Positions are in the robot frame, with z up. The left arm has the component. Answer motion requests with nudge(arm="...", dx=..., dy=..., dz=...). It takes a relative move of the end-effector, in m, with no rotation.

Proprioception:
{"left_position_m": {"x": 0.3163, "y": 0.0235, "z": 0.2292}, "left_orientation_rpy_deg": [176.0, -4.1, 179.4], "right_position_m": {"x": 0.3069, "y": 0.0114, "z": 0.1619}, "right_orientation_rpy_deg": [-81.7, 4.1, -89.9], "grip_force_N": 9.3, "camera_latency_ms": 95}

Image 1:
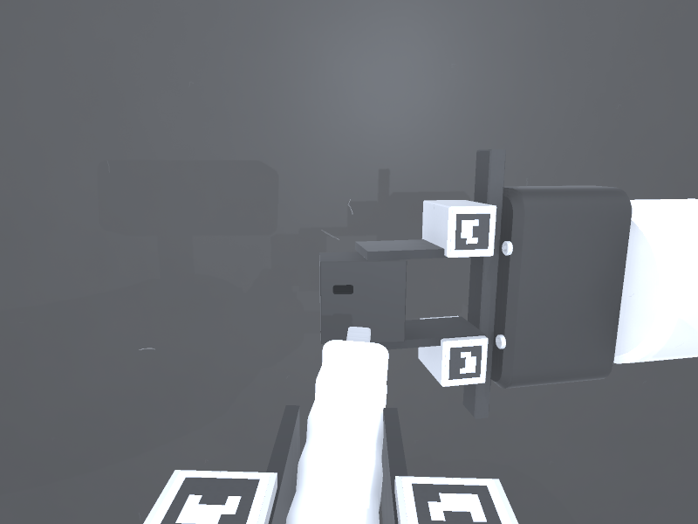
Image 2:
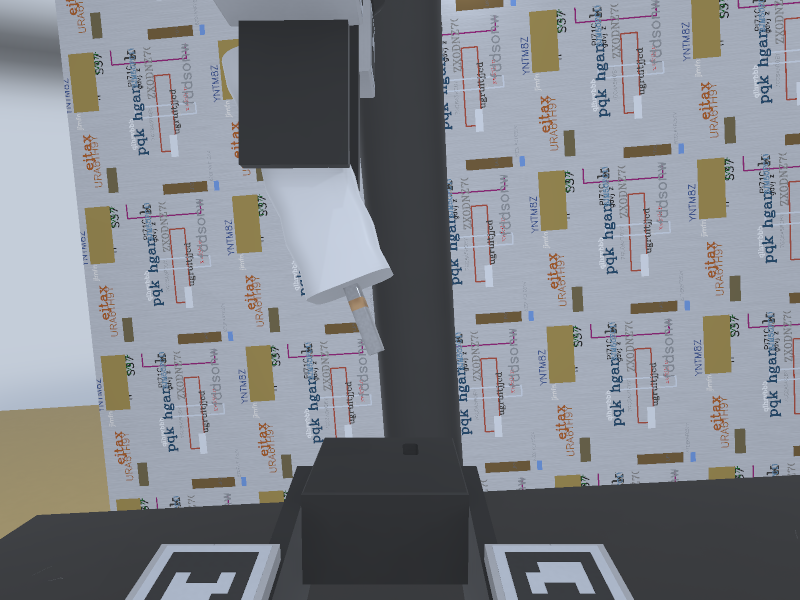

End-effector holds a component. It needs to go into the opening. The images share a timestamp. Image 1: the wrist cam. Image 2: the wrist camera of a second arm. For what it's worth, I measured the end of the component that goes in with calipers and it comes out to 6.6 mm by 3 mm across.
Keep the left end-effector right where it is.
nudge(arm="left", dx=0.0000, dy=0.0000, dz=0.0000)
